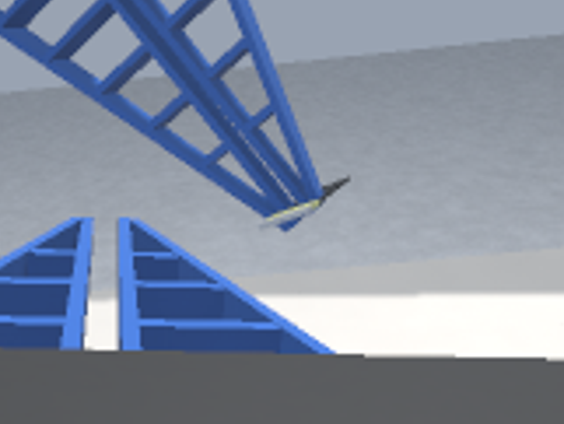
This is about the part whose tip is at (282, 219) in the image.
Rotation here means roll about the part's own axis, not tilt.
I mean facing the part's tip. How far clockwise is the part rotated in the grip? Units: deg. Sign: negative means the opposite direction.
17
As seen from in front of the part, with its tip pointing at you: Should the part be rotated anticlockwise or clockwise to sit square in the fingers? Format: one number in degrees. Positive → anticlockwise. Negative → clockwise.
17
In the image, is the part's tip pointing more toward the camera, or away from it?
toward
